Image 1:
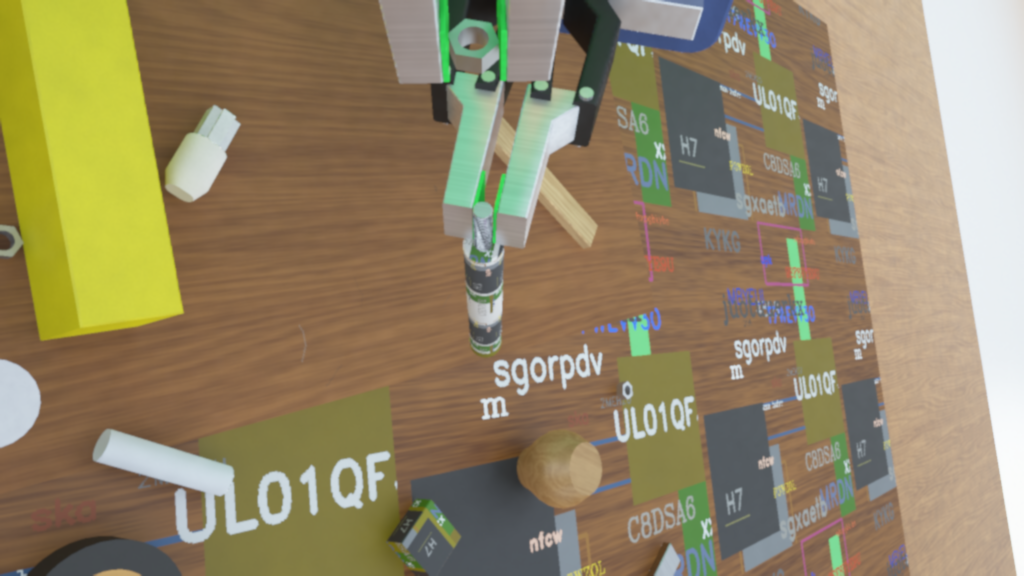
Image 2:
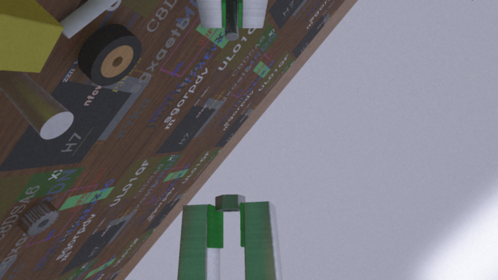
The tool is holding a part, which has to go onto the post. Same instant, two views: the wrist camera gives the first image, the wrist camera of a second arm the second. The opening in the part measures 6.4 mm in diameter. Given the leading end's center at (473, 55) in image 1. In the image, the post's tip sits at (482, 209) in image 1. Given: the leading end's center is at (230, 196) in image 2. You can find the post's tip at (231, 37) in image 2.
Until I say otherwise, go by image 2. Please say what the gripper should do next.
Shift the part 1.1 mm to the right. Then push it straight on.
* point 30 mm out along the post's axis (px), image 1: (481, 152)
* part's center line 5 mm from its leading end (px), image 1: (473, 38)
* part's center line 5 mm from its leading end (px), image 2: (230, 210)
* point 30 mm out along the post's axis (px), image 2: (232, 103)
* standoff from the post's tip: 66.9 mm
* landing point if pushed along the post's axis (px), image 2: (229, 37)
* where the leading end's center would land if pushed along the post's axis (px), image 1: (478, 209)
